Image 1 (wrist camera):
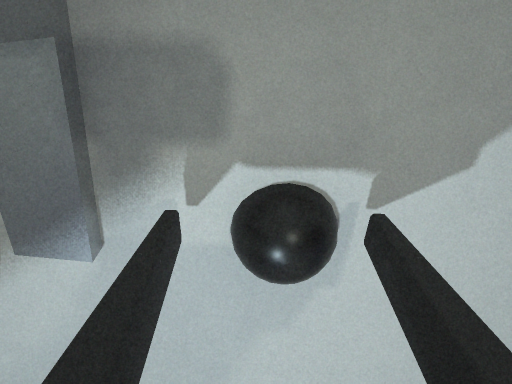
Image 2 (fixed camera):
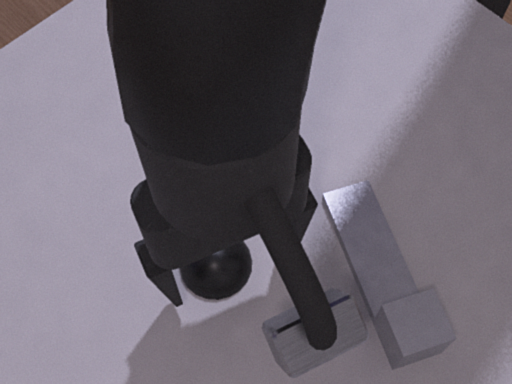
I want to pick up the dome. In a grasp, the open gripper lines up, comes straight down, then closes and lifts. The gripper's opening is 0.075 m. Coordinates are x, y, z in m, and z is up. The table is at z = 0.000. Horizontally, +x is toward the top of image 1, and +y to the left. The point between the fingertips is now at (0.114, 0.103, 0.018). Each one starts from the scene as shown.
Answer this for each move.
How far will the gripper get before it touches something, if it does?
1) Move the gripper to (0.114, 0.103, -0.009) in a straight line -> About 0.019 m
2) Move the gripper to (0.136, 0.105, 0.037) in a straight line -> All the way
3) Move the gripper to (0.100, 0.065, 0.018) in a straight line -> About 0.028 m
